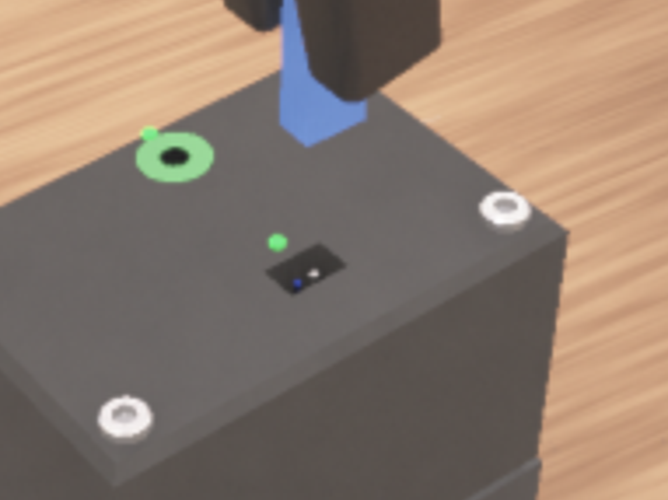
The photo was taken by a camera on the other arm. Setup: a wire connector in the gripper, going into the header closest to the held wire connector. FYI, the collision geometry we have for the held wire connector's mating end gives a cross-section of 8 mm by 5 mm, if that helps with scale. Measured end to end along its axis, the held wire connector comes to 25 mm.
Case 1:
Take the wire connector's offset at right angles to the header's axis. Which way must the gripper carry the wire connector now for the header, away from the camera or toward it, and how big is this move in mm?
Toward the camera, 3.7 mm.
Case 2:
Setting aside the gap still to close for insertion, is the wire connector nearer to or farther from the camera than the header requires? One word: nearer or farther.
farther
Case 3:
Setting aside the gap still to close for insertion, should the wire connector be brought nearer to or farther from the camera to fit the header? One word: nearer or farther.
nearer
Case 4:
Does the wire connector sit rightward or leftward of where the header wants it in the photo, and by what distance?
Rightward, 1.6 mm
